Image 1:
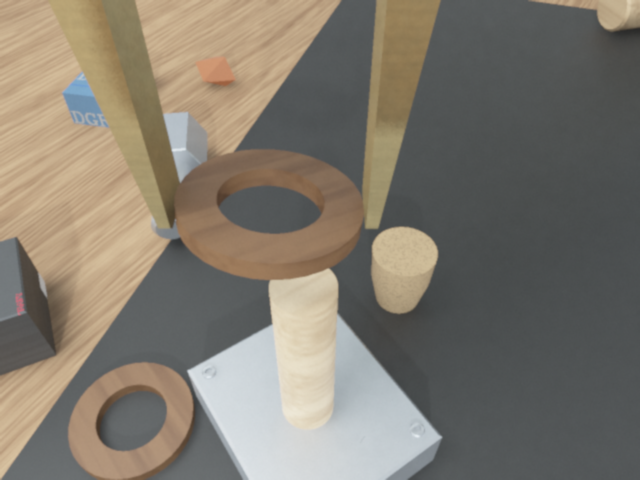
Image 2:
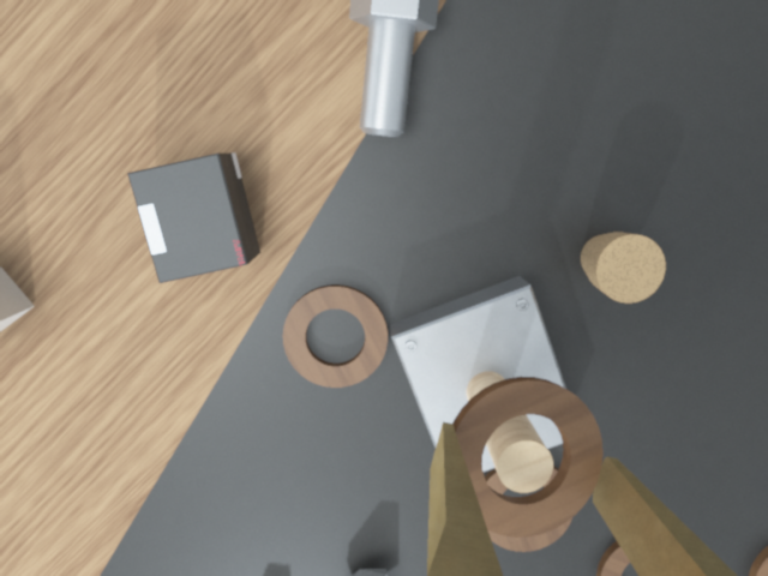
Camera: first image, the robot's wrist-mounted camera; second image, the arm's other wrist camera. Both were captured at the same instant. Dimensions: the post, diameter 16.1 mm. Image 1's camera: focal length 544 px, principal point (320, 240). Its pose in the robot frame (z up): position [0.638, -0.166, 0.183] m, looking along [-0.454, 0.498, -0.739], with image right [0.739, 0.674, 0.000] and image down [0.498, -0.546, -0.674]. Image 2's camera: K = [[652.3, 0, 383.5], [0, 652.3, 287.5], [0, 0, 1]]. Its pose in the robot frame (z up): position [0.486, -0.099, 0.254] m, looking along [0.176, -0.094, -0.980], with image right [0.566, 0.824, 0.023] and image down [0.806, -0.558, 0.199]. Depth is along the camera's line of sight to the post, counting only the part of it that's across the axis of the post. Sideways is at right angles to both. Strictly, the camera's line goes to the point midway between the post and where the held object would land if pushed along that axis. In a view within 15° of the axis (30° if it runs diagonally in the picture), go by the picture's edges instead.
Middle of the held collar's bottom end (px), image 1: (270, 216)
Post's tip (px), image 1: (303, 286)
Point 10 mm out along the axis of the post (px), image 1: (302, 258)
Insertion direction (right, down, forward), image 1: [0.00, 0.67, 0.74]
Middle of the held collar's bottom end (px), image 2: (520, 453)
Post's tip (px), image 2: (525, 466)
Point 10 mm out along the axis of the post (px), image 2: (533, 484)
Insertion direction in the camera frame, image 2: [-0.02, -0.20, 0.98]
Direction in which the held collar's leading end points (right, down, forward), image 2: [-0.15, -0.10, 0.98]
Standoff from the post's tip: 1.4 cm
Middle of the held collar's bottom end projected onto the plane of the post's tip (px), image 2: (509, 431)
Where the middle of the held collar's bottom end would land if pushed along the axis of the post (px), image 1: (274, 256)
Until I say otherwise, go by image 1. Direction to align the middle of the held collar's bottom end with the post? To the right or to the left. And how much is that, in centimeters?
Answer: Right, 0.6 cm
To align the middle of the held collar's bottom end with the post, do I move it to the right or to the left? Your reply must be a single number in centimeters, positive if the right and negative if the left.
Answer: 0.6
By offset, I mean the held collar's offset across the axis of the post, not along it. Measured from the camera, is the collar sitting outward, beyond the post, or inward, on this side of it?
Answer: Outward
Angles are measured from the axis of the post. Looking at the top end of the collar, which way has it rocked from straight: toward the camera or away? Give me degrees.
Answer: Away from the camera, 7°
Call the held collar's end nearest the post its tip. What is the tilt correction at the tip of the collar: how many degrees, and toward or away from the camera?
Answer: 7° away from the camera
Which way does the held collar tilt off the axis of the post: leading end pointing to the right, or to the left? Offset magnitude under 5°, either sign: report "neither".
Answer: Left
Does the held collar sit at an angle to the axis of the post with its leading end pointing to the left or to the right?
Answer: Left
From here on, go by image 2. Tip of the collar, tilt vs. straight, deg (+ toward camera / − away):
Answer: -2°
